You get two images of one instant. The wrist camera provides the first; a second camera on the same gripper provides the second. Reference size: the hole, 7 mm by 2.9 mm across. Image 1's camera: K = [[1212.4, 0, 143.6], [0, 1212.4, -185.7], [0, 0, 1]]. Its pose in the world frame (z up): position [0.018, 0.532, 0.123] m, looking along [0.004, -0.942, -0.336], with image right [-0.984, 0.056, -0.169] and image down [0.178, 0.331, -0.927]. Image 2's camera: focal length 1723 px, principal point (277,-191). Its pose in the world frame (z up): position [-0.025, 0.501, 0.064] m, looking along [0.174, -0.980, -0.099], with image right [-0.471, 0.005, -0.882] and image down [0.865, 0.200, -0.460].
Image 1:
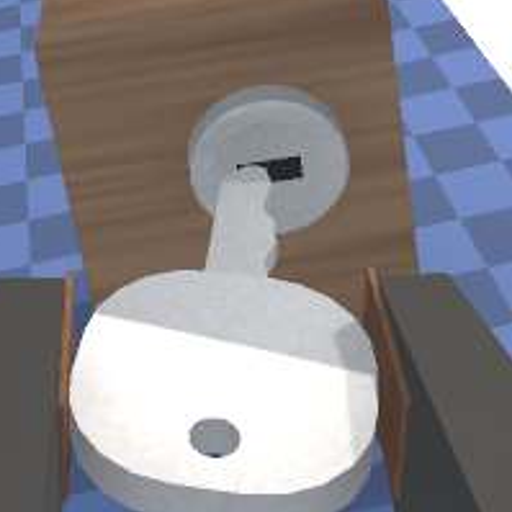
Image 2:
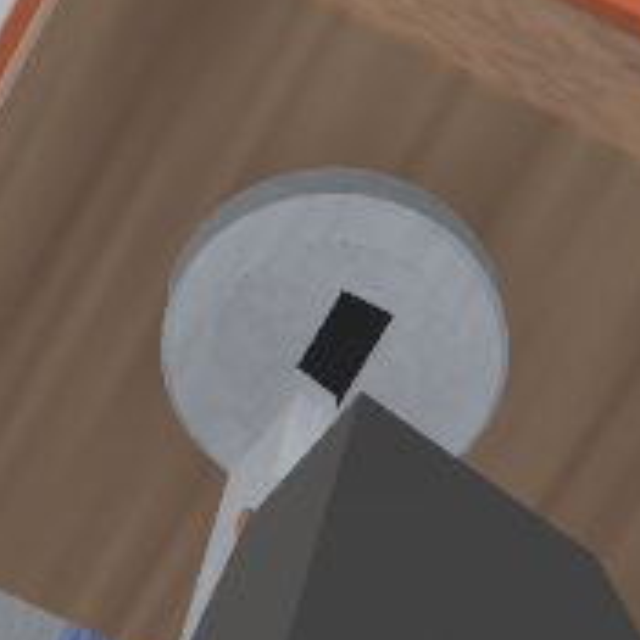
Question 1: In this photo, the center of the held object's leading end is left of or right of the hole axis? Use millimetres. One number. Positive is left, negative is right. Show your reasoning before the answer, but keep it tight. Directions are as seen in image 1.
Tip at (255,176), hole at (270,171)
Gap along the axis ≈ 1.5 mm
Pushed straight in, it lands at (253,167)
Its miss has a component of 15.2 px left
Scale that way ≈ 9.24 px/mm
Offset = 15.2 / 9.24 = 1.6 mm
So: 1.6
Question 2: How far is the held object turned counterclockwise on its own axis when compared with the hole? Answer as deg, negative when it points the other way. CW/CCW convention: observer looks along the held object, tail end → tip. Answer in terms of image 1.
-10
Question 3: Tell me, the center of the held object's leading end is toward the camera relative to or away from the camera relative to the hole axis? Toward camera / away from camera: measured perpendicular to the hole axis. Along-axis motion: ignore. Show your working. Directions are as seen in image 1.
Image 1: tip at (255,176), hole at (270,171)
Image 2: tip at (304,393), hole at (334,357)
Let g be the gap along the axis, d the offset away from image 1's camera, and s the offset to the right in image 1
s ≈ -1.6 mm
In image 1 it looks 0.2 mm out along the axis: 0.6 g + 0.8 d + 0.01 s = 0.2
In image 2 it looks -1.5 mm across the axis (right is positive): 0.87 d + 0.5 s = -1.5
Solving: g = 1.4 mm, d = -0.8 mm
So: Toward
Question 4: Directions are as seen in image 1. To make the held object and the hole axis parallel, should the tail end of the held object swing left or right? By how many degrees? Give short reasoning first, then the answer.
Tip at (255,176)
30 mm back along its center line: (226,375)
If it were straight, that would be at (292,397)
The difference has a component of 61.1 px left
At about 11.94 px/mm, that's 61.1 / 11.94 = 5.1 mm
Its tail end leans asin(5.1 / 30) = 10° that way, so its tip points right
So: Right, 10°
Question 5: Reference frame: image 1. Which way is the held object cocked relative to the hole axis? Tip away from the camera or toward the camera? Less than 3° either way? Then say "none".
Away
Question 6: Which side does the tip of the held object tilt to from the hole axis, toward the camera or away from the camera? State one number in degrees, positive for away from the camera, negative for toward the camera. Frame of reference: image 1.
6
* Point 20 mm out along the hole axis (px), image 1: (294,303)
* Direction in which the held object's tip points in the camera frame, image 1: [0.17, -0.27, 0.95]
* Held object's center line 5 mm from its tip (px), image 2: (286,463)
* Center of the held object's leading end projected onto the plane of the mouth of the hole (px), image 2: (304,376)
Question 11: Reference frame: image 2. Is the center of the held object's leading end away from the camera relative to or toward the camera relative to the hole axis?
Away
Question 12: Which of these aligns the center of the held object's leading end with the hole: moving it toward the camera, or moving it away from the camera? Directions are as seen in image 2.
Toward
